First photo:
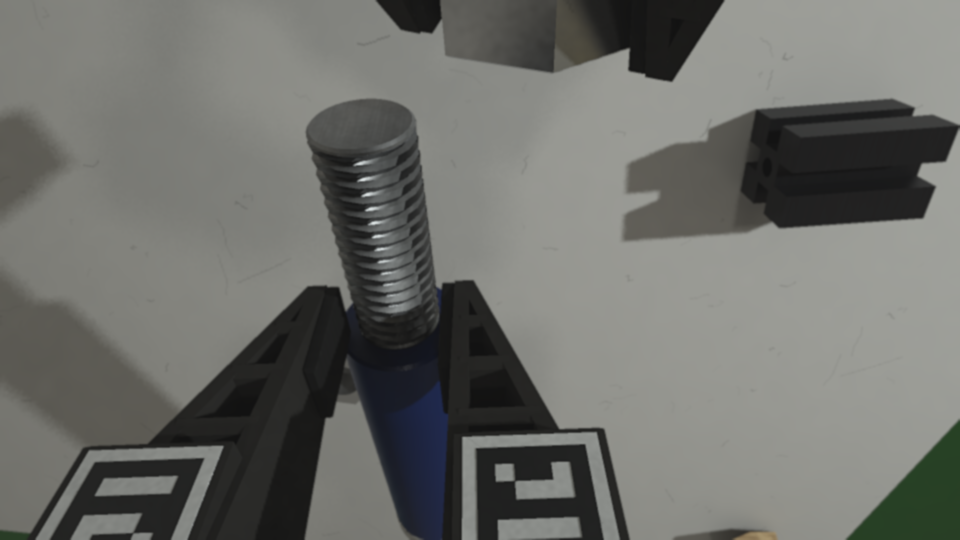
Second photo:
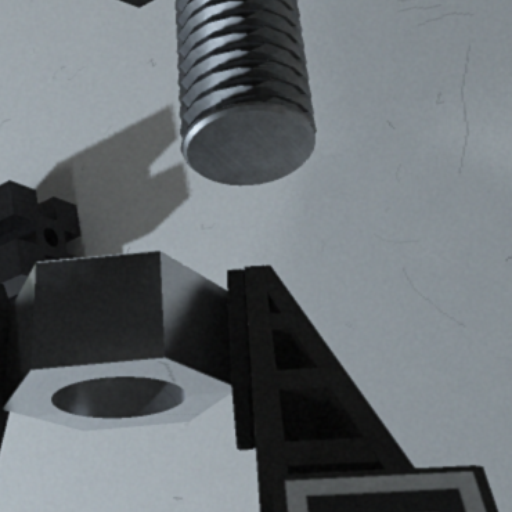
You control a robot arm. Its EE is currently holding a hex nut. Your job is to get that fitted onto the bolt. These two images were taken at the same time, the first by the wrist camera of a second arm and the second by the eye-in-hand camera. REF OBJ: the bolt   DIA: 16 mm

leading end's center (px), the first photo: [537, 30]
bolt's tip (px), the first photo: [360, 122]
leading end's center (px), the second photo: [118, 300]
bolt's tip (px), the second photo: [249, 151]
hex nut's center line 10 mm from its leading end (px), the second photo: [119, 371]
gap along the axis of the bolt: 9.0 mm
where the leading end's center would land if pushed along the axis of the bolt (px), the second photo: [118, 240]
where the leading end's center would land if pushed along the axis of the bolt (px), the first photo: [534, 92]
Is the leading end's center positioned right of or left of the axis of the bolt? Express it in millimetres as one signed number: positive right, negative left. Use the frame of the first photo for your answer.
25.5
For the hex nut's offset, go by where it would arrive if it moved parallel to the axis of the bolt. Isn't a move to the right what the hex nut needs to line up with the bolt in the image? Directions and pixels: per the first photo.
No
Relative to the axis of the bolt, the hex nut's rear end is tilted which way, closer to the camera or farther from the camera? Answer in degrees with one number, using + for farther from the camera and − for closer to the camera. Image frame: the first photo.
0
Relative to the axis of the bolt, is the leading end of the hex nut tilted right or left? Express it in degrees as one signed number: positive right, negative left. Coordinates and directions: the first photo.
1
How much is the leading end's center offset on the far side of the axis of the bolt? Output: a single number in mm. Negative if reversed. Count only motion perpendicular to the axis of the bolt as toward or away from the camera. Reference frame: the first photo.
5.9
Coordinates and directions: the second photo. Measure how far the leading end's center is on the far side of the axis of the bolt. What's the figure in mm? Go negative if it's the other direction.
20.0
